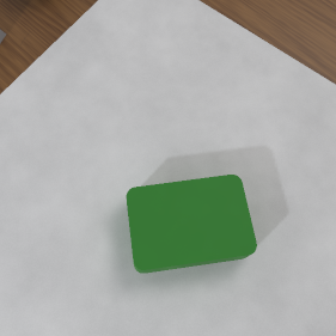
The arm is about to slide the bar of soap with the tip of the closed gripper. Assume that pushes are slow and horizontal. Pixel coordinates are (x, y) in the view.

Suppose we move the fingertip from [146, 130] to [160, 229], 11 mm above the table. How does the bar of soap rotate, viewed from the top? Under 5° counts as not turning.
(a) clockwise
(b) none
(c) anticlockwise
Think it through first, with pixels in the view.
In the view, it goes mostly down.
The center of mass is at [188, 223].
The push's line passes left of the center of mass.
Pushing down, left of the center of mass, turns it counterclockwise.
Answer: c
